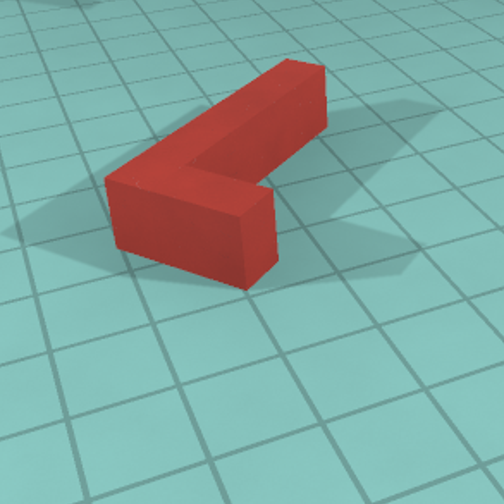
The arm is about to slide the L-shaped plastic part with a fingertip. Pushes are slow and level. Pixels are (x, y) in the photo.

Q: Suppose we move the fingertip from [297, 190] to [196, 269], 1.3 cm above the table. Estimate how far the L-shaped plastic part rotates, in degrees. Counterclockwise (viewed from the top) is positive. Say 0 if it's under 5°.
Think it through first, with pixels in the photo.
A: In the photo, it goes mostly left.
The center of mass is at [226, 165]. Projected to the push's height, it's at [227, 170].
The push's line passes below the center of mass.
Pushing left, below the center of mass, turns it clockwise.
Answer: -20
